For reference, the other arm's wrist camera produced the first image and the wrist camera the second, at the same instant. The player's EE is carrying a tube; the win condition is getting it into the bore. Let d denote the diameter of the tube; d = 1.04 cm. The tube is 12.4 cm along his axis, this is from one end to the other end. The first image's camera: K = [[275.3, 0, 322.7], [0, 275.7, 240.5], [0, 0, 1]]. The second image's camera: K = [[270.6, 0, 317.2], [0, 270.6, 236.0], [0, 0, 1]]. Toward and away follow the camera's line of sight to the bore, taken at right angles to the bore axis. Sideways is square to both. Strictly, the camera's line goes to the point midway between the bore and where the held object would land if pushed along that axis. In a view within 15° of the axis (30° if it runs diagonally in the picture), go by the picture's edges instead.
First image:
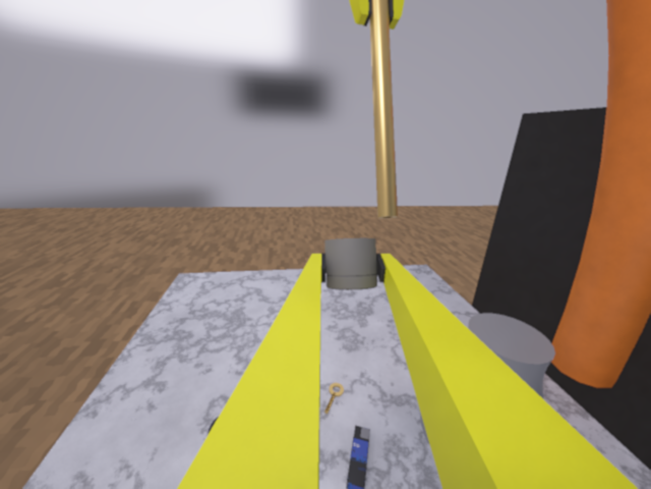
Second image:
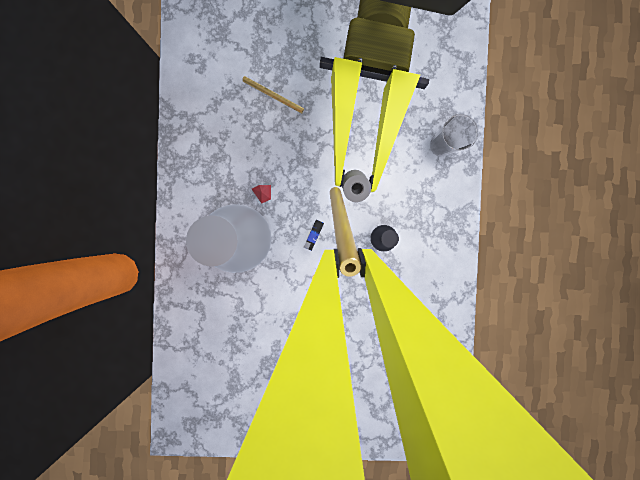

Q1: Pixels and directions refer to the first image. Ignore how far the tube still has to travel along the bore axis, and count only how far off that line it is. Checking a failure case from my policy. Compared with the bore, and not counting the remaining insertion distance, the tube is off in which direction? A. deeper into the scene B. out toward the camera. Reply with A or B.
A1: A
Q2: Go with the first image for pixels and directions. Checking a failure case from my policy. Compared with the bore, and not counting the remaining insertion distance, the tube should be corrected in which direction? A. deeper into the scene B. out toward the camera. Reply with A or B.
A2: B
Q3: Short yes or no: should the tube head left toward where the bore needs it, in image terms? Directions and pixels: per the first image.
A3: Yes
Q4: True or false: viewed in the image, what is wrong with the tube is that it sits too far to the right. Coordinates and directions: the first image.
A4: True
